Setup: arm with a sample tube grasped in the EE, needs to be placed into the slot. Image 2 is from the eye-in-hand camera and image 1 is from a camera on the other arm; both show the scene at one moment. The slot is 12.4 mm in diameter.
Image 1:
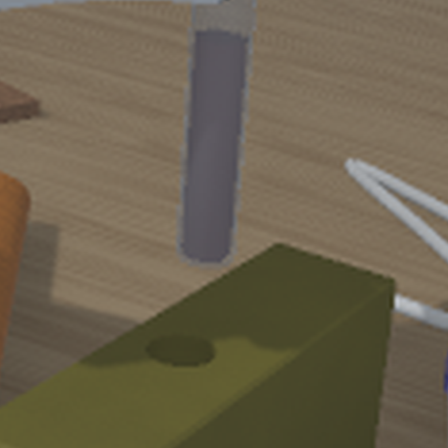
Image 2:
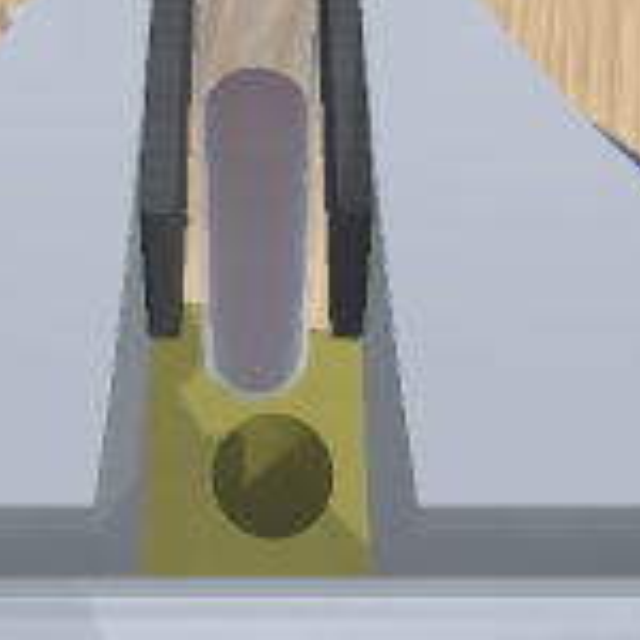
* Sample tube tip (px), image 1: (205,257)
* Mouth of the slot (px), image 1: (181,350)
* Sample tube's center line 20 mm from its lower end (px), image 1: (213,146)
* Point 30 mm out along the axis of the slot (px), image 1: (191,190)
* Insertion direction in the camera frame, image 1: [-0.14, 0.88, 0.45]
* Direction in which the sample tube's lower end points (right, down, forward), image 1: [-0.15, 0.88, 0.45]
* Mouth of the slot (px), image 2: (272,474)
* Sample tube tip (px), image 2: (256,358)
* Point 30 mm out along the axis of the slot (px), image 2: (274,314)
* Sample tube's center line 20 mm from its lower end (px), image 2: (256,238)
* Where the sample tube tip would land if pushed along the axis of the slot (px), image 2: (256,448)
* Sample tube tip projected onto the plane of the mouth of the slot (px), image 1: (198,349)

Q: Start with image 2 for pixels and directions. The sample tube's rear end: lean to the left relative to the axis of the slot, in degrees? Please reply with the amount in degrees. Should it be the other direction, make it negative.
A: 0

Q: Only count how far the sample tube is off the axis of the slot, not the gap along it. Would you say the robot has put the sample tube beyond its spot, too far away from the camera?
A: Yes

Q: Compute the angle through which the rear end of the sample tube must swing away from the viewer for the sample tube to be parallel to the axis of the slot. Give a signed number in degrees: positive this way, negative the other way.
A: 0

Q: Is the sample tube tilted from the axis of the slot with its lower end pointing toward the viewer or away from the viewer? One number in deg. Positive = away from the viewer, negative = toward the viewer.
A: 0

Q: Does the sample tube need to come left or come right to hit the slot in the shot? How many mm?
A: Right, 2 mm

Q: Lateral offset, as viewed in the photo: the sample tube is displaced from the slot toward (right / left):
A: Left
